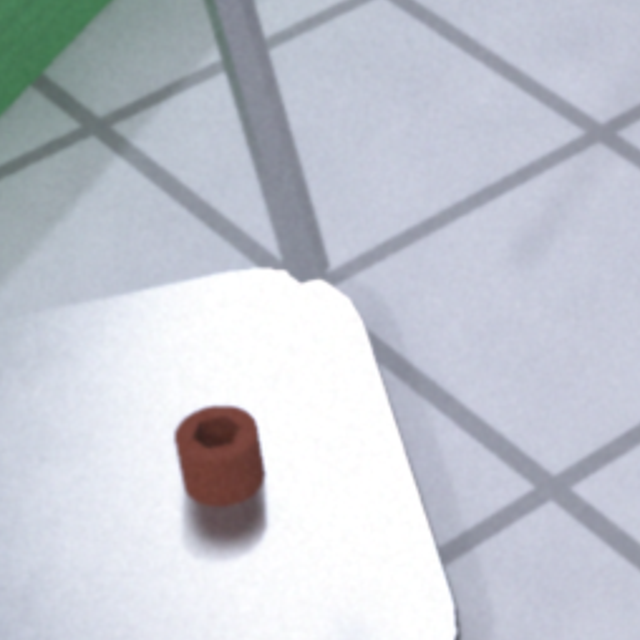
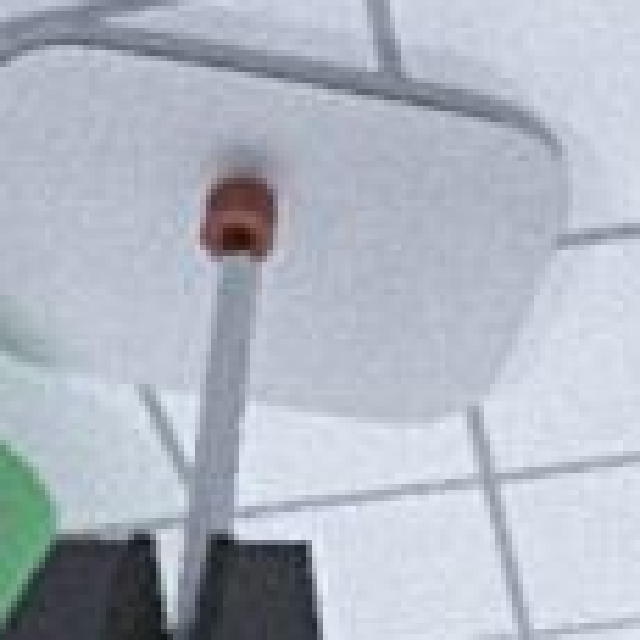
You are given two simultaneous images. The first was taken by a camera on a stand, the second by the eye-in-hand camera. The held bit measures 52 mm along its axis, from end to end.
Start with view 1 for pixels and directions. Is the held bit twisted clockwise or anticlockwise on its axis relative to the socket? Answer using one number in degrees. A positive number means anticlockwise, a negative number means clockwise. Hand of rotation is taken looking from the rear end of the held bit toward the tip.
-4
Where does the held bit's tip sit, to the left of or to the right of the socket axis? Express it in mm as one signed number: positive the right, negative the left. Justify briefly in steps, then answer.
Tip at x=309, y=273, socket at x=216, y=432
Gap along the axis ≈ 16.2 mm
Pushed straight in, it lands at x=328, y=406
Its miss has a component of 115.3 px to the right
Scale that way ≈ 10.88 px/mm
Offset = 115.3 / 10.88 = 10.6 mm
Answer: 10.6
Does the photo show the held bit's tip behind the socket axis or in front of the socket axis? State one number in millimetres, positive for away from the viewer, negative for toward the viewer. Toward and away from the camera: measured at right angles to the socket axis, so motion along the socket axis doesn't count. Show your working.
View 1: tip at x=309, y=273, socket at x=216, y=432
View 2: tip at x=239, y=266, socket at x=237, y=239
Let g be the gap along the axis, d the offset away from view 1's camera, and s the offset to the right in view 1
s ≈ 10.6 mm
In view 1 it looks 12.5 mm out along the axis: 0.75 g + 0.66 d - 0.02 s = 12.5
In view 2 it looks 0.5 mm across the axis (right is positive): -0.99 d + 0.13 s = 0.5
Solving: g = 16.2 mm, d = 0.9 mm
Answer: 0.9
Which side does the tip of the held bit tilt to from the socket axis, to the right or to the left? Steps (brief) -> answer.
Tip at x=309, y=273
20 mm back along its center line: x=257, y=97
If it were straight, that would be at x=282, y=92
The difference has a component of 25.4 px to the left
At about 11.86 px/mm, that's 25.4 / 11.86 = 2.1 mm
Its rear end leans asin(2.1 / 20) = 6° that way, so its tip points to the right
Answer: right
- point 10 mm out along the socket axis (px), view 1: x=201, y=351
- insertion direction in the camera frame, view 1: [0.02, 0.77, 0.64]
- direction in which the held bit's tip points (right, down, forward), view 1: [0.12, 0.74, 0.66]
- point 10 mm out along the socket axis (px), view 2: x=229, y=304
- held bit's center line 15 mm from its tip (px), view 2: x=223, y=399
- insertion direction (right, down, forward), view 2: [-0.03, -0.72, 0.69]
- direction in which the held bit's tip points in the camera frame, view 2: [-0.01, -0.79, 0.62]
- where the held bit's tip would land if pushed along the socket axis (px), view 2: x=252, y=158
